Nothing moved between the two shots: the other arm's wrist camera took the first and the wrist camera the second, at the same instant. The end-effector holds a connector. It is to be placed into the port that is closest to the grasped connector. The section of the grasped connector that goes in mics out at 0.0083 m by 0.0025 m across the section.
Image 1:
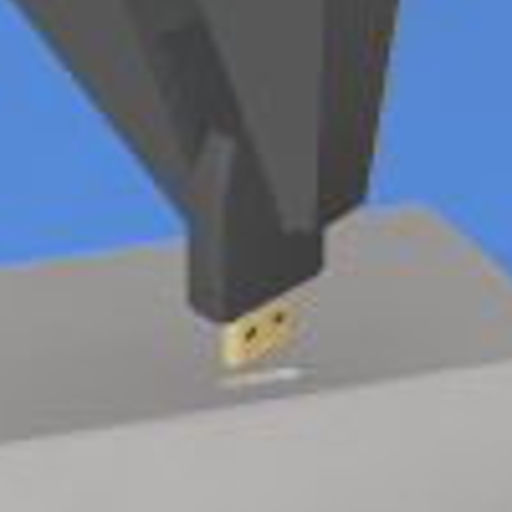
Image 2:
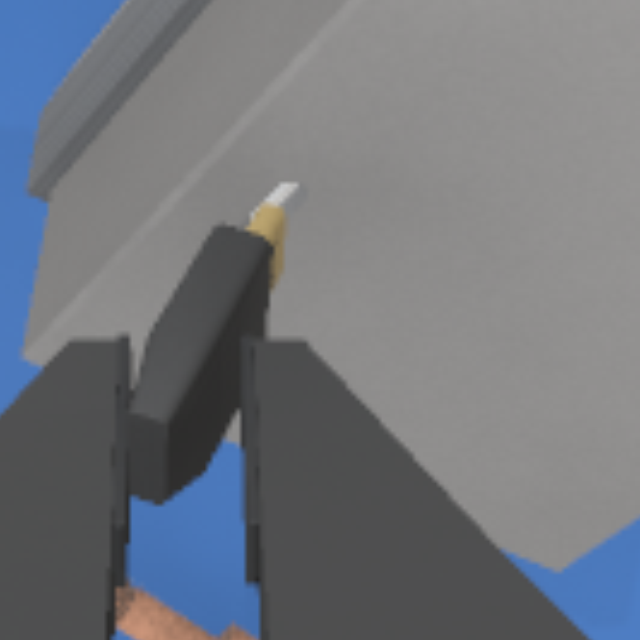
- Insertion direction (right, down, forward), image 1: [0.07, 0.92, 0.39]
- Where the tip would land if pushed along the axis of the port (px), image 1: [259, 377]

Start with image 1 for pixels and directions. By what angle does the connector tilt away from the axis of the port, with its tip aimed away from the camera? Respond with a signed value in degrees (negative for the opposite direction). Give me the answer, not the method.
+18

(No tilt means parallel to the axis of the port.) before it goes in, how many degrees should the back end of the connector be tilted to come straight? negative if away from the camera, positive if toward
-18°

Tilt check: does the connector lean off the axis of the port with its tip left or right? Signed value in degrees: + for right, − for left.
-5

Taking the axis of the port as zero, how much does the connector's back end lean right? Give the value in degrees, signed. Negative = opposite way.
+5
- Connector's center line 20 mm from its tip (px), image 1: [256, 175]
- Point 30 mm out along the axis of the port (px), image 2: [247, 517]
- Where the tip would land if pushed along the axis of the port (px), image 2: [274, 211]
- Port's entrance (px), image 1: [259, 377]
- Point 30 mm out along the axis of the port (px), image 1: [227, 77]
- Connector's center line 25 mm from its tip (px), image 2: [153, 446]
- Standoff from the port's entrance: 3 mm
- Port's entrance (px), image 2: [274, 211]
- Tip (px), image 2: [271, 239]

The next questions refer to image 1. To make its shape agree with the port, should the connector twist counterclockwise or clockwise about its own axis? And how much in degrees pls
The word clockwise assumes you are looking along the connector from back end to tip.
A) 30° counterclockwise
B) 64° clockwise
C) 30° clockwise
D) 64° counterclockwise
C

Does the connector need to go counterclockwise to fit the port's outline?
No
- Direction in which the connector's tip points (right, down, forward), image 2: [0.36, -0.57, 0.74]
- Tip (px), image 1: [256, 348]

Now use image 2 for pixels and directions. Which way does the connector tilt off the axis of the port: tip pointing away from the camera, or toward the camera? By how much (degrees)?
Away, 8°

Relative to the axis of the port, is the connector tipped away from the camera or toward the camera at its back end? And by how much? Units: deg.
Toward, 8°

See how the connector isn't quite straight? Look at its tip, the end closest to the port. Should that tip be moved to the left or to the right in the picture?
Left
